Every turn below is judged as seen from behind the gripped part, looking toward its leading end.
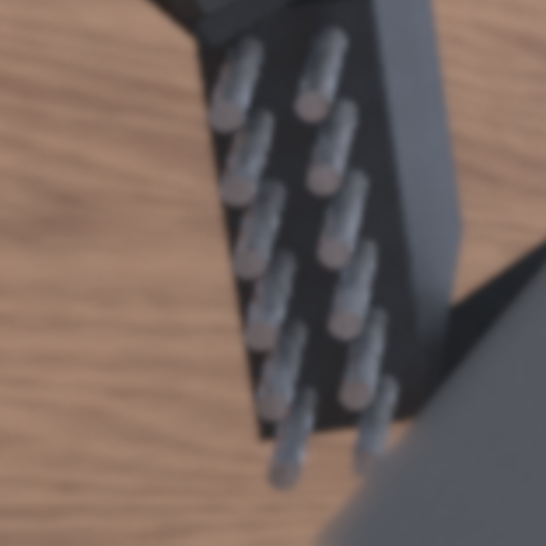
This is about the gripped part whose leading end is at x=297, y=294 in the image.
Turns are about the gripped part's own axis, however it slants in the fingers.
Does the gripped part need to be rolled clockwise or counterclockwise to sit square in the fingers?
clockwise
